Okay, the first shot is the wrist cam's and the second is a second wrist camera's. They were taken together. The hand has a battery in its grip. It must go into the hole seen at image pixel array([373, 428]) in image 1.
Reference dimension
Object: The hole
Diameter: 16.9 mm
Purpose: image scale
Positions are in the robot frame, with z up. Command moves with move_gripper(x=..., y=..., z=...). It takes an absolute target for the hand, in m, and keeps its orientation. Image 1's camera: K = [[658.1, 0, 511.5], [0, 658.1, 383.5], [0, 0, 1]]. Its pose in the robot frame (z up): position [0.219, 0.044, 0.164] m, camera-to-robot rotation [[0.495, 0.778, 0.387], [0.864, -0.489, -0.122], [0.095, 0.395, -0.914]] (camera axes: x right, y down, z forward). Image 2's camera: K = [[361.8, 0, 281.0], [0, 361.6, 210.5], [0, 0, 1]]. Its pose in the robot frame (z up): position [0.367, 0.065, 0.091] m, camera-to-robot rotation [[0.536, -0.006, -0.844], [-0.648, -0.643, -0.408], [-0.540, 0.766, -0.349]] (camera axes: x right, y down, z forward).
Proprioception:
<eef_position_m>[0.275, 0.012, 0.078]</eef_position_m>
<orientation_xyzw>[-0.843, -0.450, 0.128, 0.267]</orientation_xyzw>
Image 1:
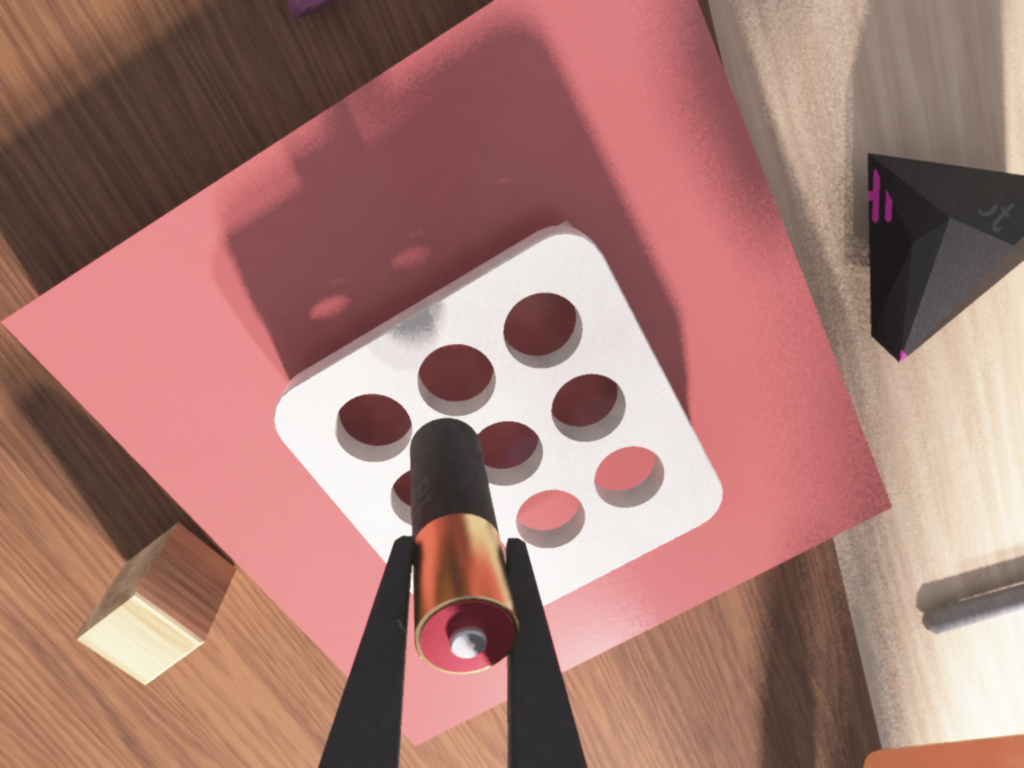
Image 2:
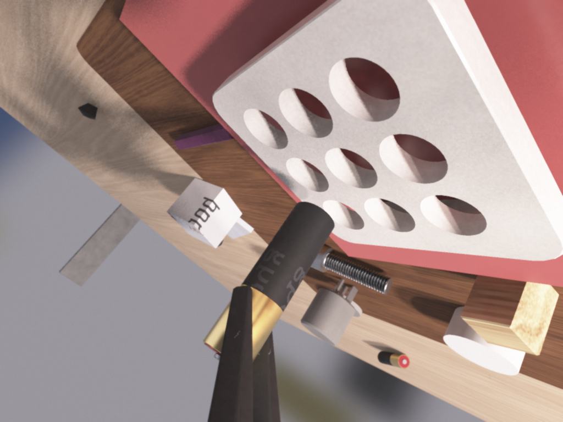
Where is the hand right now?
[0.275, 0.012, 0.078]
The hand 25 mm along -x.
move_gripper(x=0.250, y=0.012, z=0.078)
